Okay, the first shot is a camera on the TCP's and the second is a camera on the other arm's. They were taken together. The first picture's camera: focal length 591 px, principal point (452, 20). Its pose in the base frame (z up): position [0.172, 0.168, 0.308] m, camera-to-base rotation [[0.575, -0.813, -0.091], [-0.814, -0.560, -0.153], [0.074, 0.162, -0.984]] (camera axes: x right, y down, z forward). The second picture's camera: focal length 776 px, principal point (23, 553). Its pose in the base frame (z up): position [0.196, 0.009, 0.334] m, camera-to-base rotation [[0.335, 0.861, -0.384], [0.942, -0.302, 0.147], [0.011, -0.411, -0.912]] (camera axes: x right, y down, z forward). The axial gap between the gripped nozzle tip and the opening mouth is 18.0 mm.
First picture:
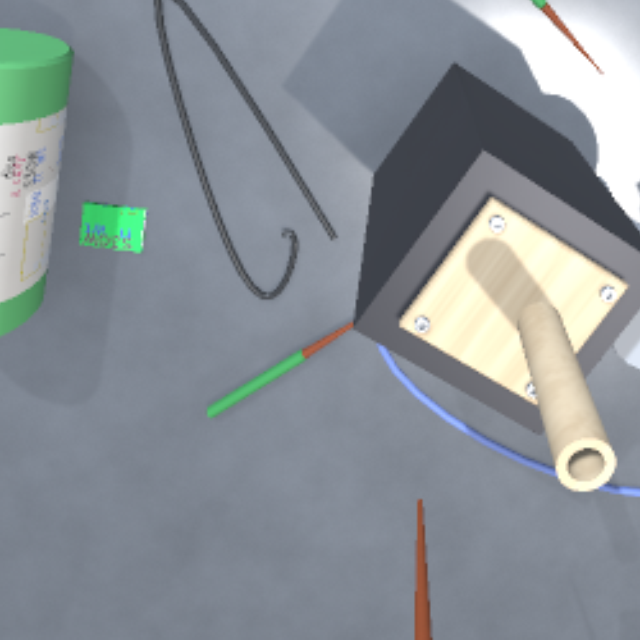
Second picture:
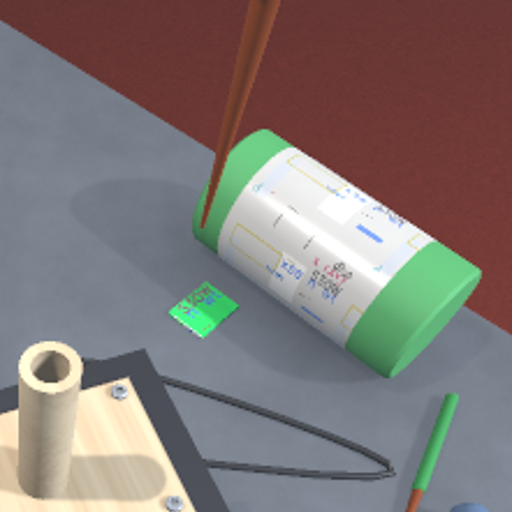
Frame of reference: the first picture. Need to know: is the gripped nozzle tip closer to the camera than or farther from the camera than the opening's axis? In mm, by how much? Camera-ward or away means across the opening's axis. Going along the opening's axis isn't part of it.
Closer, 20.2 mm
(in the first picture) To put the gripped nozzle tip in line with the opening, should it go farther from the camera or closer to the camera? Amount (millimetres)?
Farther, 20.2 mm
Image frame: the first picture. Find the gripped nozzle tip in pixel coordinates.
(420, 500)
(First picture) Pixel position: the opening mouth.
(585, 465)
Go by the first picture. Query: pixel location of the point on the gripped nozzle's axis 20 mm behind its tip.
(422, 608)
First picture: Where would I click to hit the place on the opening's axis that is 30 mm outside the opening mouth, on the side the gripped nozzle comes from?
(630, 599)
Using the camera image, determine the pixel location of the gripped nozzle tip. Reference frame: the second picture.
(201, 227)
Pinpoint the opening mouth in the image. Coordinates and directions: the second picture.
(50, 366)
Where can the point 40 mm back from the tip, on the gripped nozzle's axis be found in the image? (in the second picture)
(249, 57)
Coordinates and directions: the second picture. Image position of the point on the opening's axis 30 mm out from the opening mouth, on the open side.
(56, 274)
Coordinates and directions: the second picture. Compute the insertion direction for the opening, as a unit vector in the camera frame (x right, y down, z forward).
[-0.01, 0.41, 0.91]
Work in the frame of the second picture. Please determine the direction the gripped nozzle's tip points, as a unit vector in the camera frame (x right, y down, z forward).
[-0.01, 0.41, 0.91]
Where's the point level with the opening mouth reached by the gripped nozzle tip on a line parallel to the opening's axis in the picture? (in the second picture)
(186, 283)
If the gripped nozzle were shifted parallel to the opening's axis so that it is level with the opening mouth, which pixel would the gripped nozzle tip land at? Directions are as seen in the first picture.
(418, 429)
